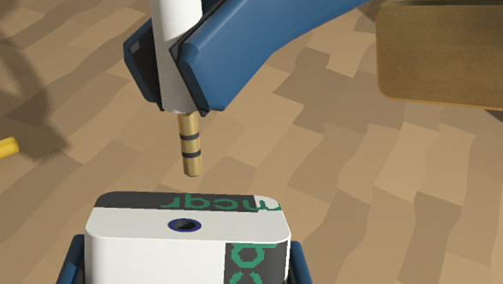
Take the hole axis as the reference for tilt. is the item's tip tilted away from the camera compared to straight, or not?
yes
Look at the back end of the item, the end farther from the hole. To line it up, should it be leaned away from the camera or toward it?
Away
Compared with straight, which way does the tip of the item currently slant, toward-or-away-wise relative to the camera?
Away from the camera
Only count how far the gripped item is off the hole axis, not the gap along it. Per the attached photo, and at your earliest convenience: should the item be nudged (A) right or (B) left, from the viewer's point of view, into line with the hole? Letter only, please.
B
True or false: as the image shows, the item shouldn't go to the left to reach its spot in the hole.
False
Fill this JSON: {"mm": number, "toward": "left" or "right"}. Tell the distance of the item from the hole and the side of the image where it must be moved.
{"mm": 1.3, "toward": "left"}
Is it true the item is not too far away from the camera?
No
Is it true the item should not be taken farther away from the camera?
Yes
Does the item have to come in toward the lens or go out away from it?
in
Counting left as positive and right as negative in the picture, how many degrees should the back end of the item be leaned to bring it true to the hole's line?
-7°
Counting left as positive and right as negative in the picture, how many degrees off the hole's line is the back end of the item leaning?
7°
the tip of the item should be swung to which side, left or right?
left
